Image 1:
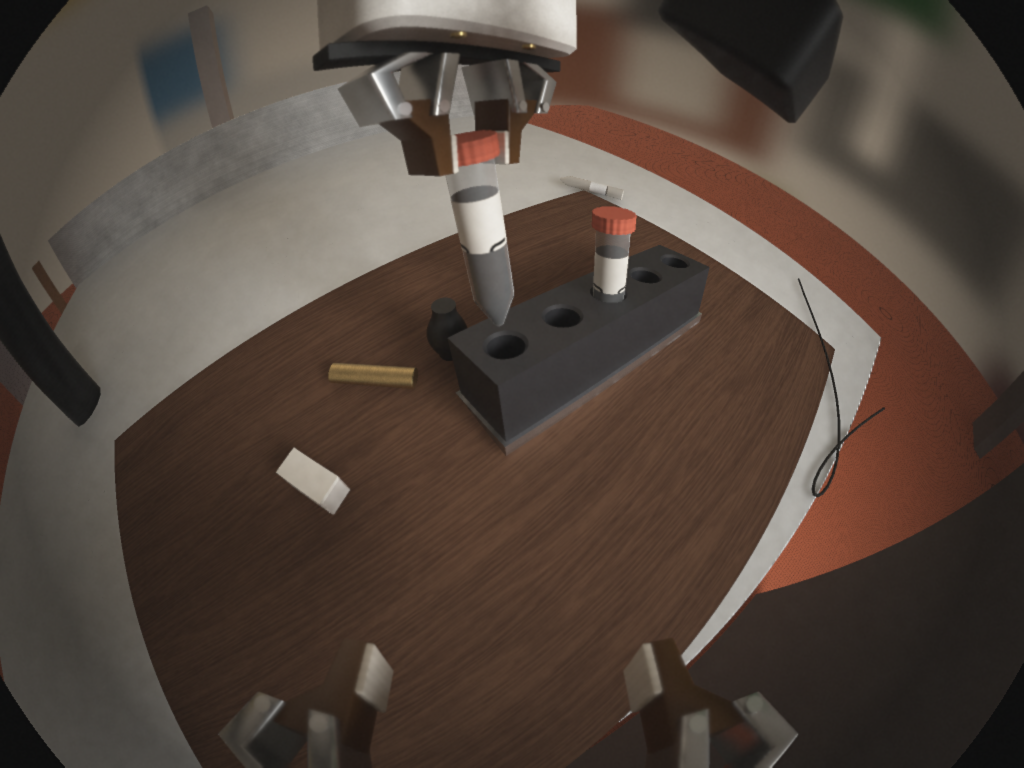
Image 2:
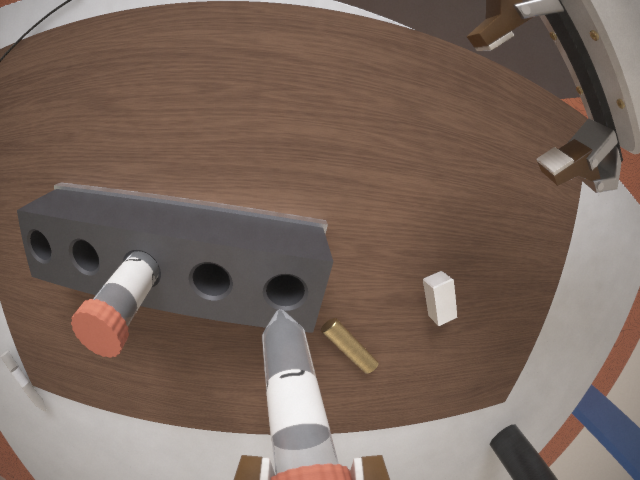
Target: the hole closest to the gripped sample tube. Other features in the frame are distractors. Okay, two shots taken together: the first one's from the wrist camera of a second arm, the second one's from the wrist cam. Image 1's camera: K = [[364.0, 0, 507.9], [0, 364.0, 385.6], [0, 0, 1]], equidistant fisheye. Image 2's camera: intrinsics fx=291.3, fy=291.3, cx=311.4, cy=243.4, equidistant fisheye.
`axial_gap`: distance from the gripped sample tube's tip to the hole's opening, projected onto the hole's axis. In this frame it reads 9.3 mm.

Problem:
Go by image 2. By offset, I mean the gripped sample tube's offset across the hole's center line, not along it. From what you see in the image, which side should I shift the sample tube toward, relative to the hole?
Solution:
The right

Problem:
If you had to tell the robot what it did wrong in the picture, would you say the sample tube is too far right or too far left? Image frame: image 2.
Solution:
I'd say it's too far left.

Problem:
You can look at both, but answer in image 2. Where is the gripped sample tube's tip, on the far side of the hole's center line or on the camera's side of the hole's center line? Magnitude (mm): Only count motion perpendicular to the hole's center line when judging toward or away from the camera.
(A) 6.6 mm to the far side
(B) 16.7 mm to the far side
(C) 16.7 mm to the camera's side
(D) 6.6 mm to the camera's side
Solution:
A

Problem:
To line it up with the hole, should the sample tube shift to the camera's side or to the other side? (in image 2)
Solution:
the camera's side

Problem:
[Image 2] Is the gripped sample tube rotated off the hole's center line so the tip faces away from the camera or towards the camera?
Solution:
away

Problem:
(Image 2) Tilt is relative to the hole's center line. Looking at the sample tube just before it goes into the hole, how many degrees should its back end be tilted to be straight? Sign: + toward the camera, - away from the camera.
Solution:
-2°

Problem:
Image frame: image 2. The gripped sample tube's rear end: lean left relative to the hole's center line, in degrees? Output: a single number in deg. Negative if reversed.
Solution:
-5

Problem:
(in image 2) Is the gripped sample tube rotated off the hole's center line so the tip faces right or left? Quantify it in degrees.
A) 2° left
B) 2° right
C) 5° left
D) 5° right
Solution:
C
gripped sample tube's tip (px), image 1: (499, 323)
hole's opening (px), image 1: (505, 344)
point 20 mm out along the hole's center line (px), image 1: (502, 313)
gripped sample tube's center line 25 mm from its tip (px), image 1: (491, 284)
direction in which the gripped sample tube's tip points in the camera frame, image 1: [0.12, 0.64, 0.76]
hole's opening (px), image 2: (285, 293)
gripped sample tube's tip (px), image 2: (280, 313)
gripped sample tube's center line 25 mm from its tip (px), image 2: (285, 346)
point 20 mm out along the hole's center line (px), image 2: (285, 317)
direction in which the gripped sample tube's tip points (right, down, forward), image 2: [-0.18, -0.41, 0.89]
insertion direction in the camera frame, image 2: [-0.08, -0.44, 0.89]
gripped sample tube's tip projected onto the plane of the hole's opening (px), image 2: (280, 302)
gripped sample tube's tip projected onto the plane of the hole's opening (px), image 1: (500, 337)

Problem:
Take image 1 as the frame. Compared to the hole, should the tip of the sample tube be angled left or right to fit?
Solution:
Left.

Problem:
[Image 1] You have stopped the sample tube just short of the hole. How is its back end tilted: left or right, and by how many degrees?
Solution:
Left, 3°

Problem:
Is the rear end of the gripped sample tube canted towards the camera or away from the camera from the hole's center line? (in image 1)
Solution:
towards
